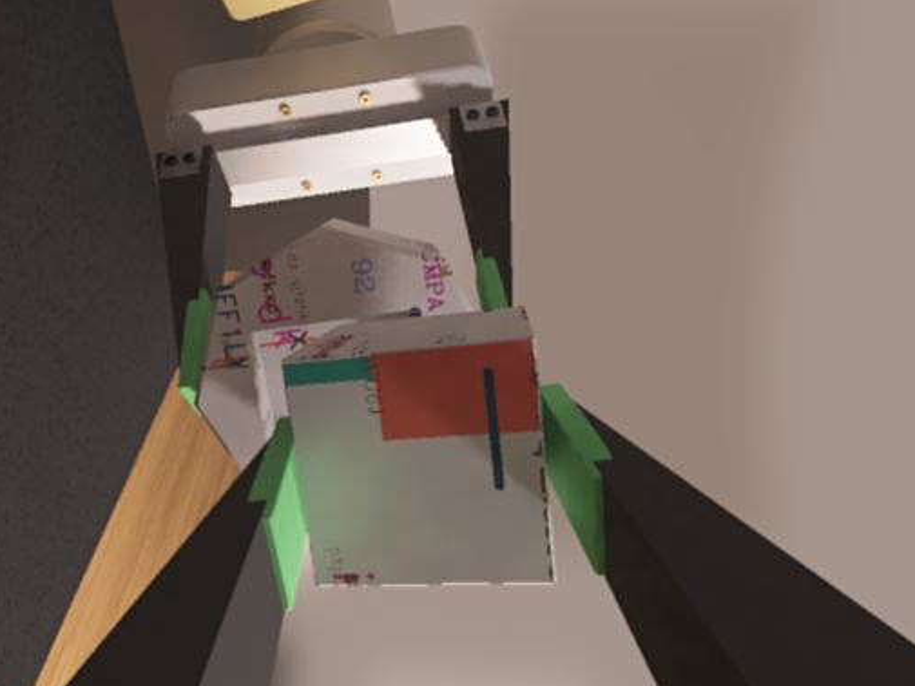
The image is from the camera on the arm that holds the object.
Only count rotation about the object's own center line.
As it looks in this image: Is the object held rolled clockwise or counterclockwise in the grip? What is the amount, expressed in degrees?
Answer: 0°
